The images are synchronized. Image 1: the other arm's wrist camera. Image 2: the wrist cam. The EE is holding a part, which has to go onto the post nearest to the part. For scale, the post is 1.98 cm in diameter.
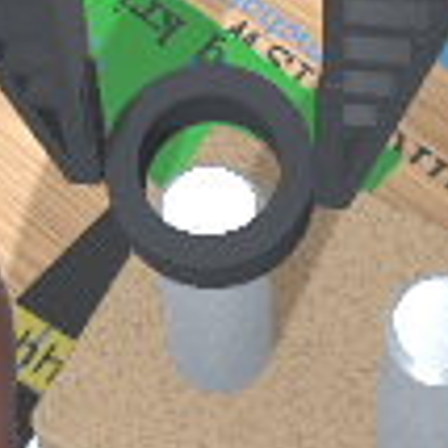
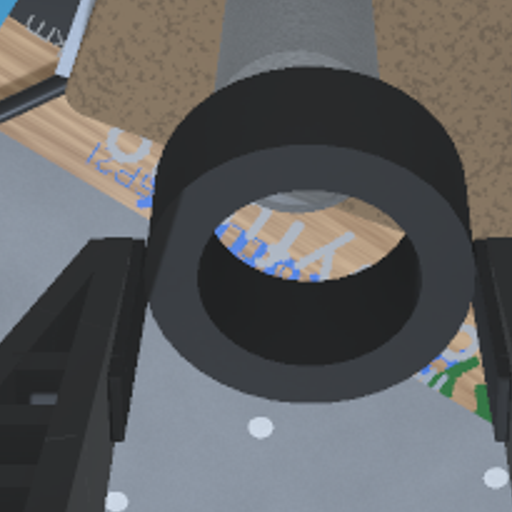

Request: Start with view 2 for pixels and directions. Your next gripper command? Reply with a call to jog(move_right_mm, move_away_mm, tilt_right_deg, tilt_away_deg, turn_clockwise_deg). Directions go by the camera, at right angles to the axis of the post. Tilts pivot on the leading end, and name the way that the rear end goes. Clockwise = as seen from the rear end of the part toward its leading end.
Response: jog(-1.5, -1.9, 0, -12, 0)
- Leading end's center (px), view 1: (214, 188)
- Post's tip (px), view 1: (208, 209)
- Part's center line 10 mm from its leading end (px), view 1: (210, 170)
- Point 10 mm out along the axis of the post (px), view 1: (206, 181)
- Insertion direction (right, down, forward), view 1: [0.05, 0.60, 0.80]
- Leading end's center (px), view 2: (310, 198)
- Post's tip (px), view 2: (296, 140)
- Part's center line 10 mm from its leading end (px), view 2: (309, 255)
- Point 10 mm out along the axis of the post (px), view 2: (296, 176)
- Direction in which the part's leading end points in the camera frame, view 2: [0.00, -0.63, 0.78]
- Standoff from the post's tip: 11.4 mm
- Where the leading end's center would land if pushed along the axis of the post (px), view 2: (310, 156)
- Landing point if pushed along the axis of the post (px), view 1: (216, 219)
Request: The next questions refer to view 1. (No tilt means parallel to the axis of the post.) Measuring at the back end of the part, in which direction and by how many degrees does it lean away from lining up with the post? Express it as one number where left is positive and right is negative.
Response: +2.4°
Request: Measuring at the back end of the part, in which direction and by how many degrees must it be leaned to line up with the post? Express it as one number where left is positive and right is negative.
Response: -2.4°
